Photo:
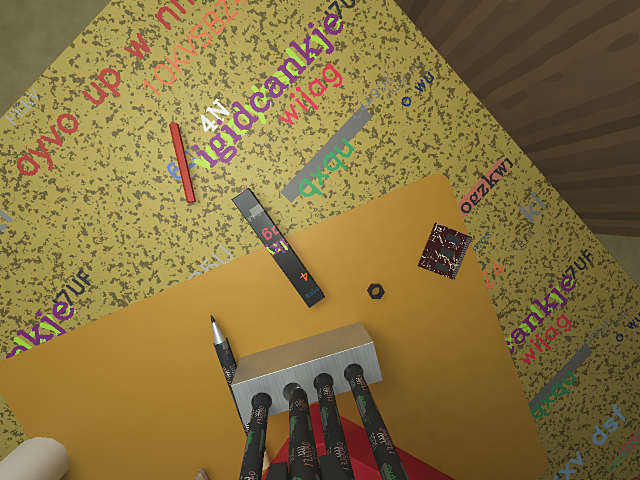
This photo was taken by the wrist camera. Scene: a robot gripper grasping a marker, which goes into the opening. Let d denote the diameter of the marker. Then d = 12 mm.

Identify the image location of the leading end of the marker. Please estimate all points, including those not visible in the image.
(297, 386)
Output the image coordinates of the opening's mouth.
(292, 392)
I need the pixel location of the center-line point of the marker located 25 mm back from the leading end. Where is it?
(298, 398)
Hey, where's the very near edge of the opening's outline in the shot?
(292, 382)
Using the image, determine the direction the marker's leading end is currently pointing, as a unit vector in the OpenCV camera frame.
[-0.10, 0.20, 0.98]
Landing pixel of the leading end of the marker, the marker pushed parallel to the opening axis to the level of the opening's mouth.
(297, 380)
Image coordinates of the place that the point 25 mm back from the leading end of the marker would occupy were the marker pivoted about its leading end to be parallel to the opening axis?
(298, 410)
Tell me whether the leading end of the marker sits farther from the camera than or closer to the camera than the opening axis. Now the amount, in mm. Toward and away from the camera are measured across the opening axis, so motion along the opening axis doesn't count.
9.1 mm closer
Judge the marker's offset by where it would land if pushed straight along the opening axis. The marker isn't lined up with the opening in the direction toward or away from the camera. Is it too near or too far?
Too near
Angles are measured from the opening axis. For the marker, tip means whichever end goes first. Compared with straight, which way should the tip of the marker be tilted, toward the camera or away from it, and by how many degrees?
Toward the camera, 17°
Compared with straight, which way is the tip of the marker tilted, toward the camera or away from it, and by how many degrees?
Away from the camera, 17°
